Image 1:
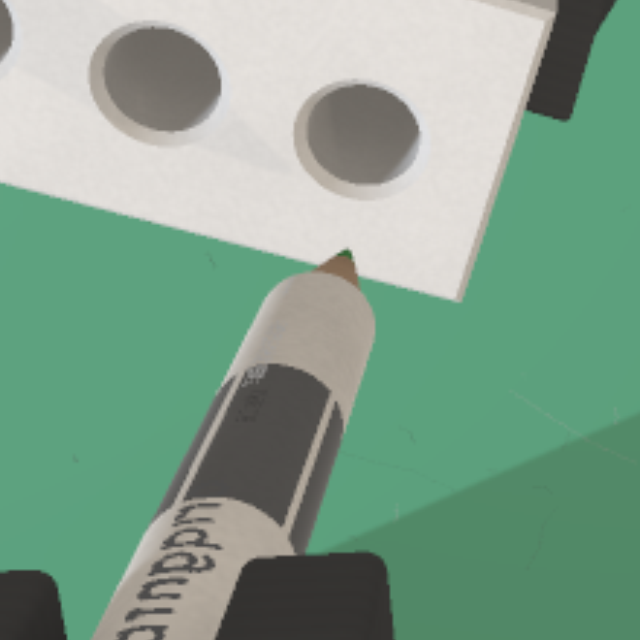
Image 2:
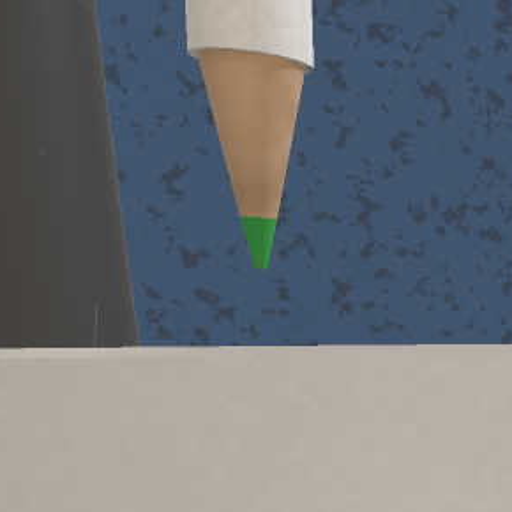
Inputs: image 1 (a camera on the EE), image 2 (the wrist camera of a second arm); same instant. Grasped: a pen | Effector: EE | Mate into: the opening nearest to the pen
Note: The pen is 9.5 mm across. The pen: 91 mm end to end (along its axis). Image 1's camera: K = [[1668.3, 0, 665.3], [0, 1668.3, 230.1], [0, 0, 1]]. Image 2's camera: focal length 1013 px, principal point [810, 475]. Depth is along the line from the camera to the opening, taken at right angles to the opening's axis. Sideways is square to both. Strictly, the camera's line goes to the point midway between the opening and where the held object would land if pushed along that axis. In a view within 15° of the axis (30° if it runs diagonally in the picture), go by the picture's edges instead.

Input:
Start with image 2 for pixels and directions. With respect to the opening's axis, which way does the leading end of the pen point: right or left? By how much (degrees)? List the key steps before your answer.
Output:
Leading end at [260, 268]
10 mm back along its center line: [256, 152]
If it were straight, that would be at [261, 158]
The difference has a component of 5.5 px left
At about 12.98 px/mm, that's 5.5 / 12.98 = 0.4 mm
Its back end leans asin(0.4 / 10) = 2° that way, so its leading end points right
Answer: Right, 2°
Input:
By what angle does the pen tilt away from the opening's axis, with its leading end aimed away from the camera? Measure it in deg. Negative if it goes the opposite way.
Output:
11
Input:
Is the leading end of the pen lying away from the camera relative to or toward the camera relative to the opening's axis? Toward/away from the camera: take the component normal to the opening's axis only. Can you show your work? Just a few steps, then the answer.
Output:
Image 2: leading end at [260, 268], opening at [238, 380]
Image 1: leading end at [347, 253], opening at [362, 141]
Let g be the gap along the axis, d the offset away from image 2's camera, and s the offset to the right in image 2
s ≈ 1.6 mm
In image 2 it looks 10.0 mm out along the axis: 0.99 g - 0.11 d = 10.0
In image 1 it looks 10.4 mm out along the axis: 0.48 g + 0.78 d + 0.41 s = 10.4
Solving: g = 10.8 mm, d = 5.9 mm
Answer: Away
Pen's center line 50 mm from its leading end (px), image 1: [238, 516]
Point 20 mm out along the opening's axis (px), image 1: [333, 248]
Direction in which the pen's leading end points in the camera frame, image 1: [-0.04, -0.32, 0.95]
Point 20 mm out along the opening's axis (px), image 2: [240, 142]
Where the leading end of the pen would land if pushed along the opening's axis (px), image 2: [259, 389]
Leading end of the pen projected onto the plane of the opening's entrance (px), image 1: [361, 196]
